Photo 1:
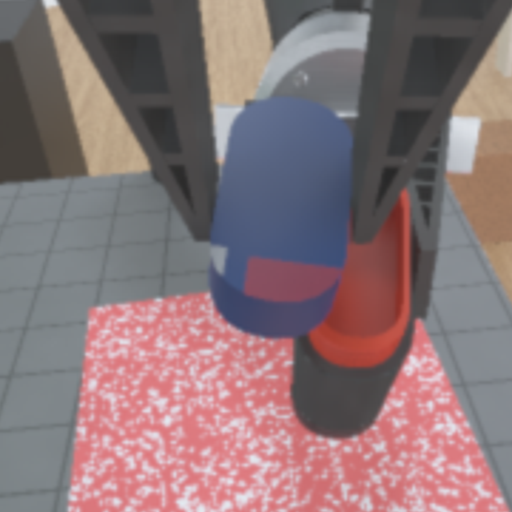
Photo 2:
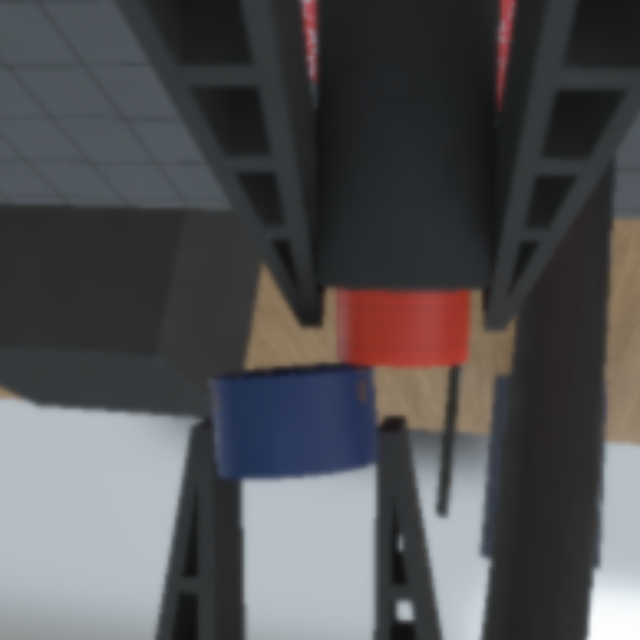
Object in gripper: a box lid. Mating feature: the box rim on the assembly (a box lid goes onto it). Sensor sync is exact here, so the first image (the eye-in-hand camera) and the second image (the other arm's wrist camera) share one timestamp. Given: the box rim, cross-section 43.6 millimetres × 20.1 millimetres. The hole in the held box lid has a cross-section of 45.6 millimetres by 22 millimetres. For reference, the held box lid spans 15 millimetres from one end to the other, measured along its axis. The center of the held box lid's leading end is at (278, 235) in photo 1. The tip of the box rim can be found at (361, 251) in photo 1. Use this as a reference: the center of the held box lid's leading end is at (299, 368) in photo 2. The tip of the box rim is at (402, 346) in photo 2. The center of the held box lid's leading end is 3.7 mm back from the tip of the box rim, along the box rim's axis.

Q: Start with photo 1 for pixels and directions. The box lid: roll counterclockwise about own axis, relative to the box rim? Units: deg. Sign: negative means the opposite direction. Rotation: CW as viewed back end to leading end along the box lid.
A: -2

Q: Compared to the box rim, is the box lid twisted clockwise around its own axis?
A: Yes

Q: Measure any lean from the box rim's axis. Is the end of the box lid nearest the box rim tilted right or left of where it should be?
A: left

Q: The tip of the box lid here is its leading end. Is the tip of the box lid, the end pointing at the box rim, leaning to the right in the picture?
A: No

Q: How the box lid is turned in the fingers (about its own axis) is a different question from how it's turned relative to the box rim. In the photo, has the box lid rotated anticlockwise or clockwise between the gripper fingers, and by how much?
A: It has rotated 5° clockwise between the fingers.

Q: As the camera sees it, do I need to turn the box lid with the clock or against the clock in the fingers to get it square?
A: against

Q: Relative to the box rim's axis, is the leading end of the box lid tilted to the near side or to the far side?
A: Near side

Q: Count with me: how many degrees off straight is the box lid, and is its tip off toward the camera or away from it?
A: 7 degrees, toward the camera.
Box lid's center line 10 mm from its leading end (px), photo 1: (283, 205)
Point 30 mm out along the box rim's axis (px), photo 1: (379, 170)
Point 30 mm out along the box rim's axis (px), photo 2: (400, 517)
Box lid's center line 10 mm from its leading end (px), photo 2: (304, 427)
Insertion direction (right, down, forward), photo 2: [0.01, -0.98, -0.20]
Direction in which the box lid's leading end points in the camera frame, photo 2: [-0.07, -0.99, -0.08]
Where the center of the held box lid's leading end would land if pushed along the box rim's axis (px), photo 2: (299, 346)
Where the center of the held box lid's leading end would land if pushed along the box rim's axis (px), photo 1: (278, 243)
